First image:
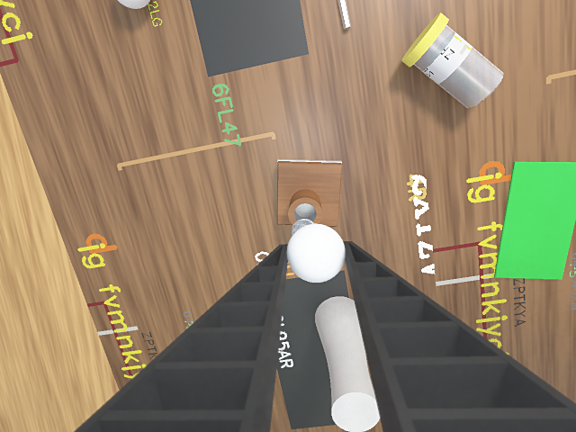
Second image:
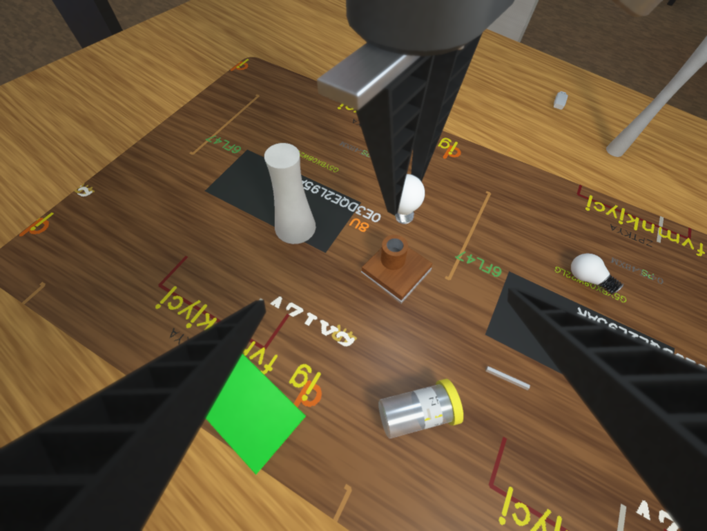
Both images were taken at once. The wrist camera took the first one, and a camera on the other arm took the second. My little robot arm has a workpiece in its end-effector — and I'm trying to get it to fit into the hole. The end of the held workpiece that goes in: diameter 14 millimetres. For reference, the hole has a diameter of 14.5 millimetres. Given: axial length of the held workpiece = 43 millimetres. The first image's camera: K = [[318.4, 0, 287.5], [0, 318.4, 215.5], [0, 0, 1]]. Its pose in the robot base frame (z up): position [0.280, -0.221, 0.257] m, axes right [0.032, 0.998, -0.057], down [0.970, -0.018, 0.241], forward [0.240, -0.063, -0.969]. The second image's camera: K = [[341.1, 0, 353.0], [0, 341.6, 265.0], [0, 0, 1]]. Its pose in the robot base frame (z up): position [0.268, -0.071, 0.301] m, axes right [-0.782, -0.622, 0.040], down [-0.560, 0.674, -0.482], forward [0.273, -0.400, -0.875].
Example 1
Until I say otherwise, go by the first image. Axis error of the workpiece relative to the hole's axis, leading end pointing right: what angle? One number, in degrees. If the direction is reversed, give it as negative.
-11
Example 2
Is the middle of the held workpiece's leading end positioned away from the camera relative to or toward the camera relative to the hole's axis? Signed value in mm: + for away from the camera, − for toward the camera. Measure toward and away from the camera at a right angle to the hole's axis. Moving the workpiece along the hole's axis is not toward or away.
-4
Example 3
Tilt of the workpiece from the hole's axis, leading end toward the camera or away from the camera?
Away
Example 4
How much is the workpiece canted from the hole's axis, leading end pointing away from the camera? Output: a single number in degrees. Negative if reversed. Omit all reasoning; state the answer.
+2
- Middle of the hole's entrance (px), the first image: (305, 214)
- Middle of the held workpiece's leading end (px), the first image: (303, 230)
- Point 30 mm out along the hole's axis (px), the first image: (304, 230)
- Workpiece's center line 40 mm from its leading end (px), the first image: (320, 262)
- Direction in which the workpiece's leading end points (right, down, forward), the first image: [-0.13, -0.29, 0.95]
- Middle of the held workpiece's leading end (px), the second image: (404, 216)
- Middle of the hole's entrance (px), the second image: (395, 245)
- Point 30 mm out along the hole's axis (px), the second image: (398, 223)
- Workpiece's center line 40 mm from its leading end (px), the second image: (405, 185)
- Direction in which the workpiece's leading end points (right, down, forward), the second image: [0.12, 0.38, 0.92]
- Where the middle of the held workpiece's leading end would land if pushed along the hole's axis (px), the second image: (399, 247)
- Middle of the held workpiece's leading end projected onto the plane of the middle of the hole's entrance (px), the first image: (304, 207)
